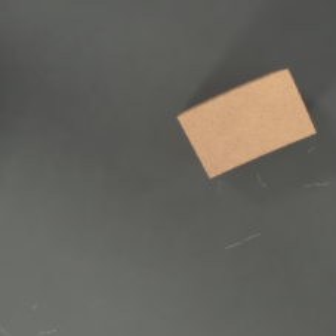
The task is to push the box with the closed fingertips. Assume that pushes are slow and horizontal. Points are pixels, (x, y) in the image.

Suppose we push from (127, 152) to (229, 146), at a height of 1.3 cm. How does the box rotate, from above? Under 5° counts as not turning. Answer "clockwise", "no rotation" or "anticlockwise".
anticlockwise
